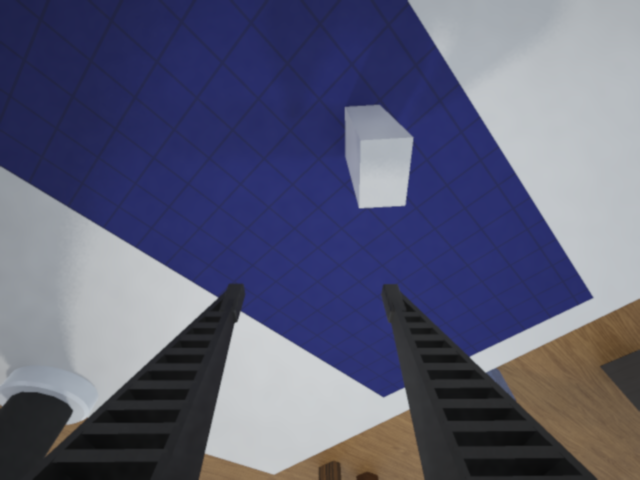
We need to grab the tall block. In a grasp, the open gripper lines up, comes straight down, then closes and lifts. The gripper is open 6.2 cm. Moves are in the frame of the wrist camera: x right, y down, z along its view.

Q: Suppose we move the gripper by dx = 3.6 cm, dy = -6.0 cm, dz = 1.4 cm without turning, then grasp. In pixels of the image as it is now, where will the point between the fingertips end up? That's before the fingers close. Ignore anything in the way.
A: (385, 164)

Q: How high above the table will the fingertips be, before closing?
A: 4.5 cm

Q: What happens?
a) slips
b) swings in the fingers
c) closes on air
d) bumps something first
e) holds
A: e
